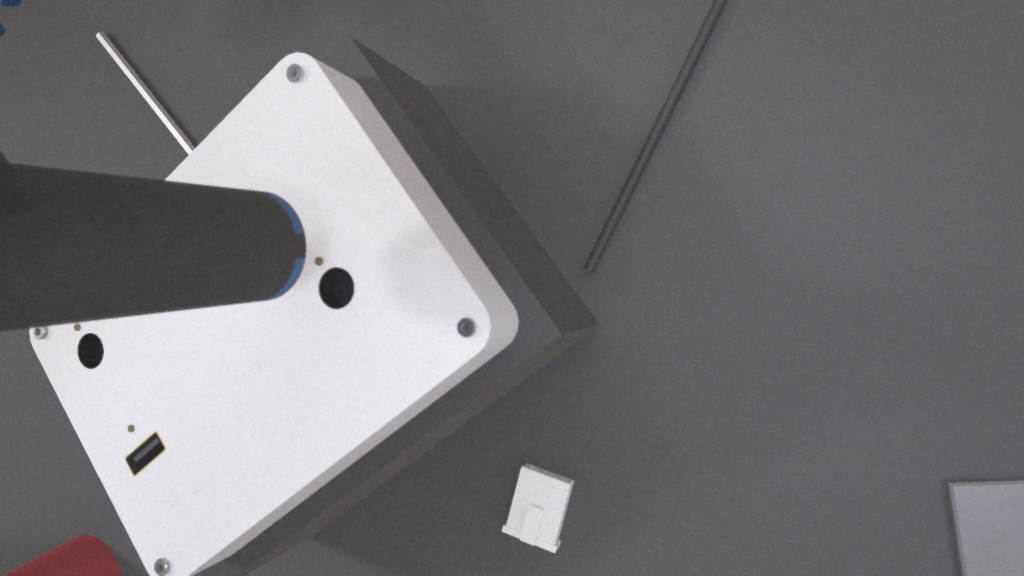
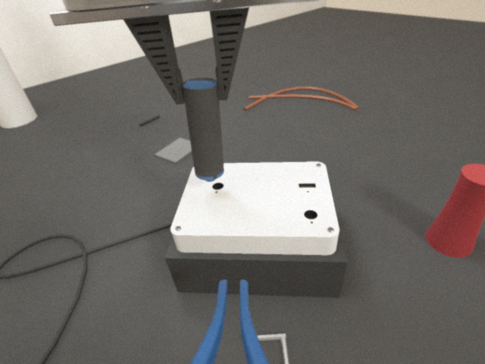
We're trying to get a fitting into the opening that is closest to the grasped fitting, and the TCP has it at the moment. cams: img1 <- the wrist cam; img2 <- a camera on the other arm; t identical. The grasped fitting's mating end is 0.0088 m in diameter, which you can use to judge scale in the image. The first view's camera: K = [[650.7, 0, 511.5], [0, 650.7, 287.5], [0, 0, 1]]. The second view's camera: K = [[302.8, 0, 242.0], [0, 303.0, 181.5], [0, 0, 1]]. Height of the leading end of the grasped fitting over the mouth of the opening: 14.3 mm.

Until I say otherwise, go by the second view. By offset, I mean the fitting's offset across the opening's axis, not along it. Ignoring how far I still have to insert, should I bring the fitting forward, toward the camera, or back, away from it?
I should bring it back.

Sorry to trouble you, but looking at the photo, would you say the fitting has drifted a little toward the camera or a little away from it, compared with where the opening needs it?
toward

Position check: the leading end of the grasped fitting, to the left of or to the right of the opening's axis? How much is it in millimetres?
Left, 4.7 mm

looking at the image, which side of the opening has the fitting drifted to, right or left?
left

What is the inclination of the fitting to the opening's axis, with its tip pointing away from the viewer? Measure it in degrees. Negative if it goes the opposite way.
-2

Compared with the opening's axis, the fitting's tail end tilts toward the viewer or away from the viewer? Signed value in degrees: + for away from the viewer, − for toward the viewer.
2

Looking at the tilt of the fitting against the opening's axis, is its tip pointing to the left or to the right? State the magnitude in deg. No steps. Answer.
Left, 4°

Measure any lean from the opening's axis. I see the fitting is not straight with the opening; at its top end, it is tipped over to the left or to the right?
It is tipped to the right.
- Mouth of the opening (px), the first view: [336, 288]
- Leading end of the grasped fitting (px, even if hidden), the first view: [281, 246]
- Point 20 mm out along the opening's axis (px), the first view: [275, 287]
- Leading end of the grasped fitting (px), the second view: [210, 178]
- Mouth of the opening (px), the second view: [217, 186]
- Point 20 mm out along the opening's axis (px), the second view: [214, 165]
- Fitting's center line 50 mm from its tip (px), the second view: [203, 114]
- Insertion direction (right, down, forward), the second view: [0.08, 0.78, 0.62]
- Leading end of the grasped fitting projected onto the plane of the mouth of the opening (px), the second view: [213, 193]
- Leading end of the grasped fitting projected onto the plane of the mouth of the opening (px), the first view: [324, 250]
